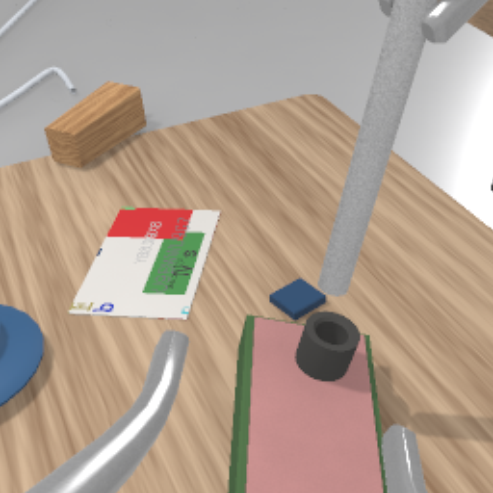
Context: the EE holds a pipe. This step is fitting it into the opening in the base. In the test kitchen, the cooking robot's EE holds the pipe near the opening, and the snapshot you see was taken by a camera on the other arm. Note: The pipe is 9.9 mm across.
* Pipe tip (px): (332, 286)
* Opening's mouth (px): (333, 330)
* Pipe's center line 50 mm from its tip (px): (374, 142)
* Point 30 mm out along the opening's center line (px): (358, 262)
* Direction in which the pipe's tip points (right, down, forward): [-0.18, 0.73, 0.66]
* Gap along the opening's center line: 20.6 mm
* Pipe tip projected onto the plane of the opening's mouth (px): (316, 332)
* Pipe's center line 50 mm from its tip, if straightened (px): (382, 146)

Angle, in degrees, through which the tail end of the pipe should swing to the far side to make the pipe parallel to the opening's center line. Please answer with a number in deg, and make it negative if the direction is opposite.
-1

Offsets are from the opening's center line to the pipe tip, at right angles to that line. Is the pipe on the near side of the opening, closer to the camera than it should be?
Yes

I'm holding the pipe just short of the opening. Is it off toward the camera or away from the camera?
It's off toward the camera.

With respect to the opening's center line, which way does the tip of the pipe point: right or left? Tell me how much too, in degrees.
Right, 3 degrees

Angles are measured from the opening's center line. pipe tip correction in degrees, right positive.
-3
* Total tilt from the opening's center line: 3 degrees
